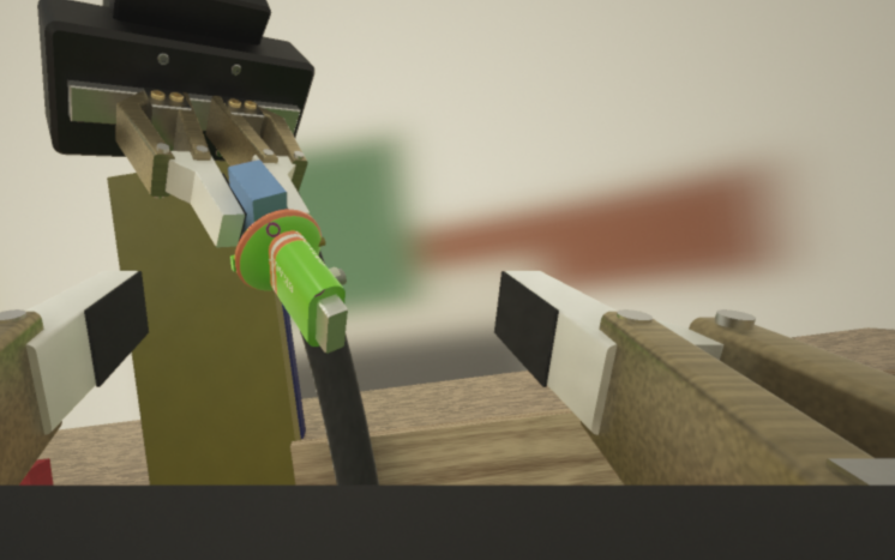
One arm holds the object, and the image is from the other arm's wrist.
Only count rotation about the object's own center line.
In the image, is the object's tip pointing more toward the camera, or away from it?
toward
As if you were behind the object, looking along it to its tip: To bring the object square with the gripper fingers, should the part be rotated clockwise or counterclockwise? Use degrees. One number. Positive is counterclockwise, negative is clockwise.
+16
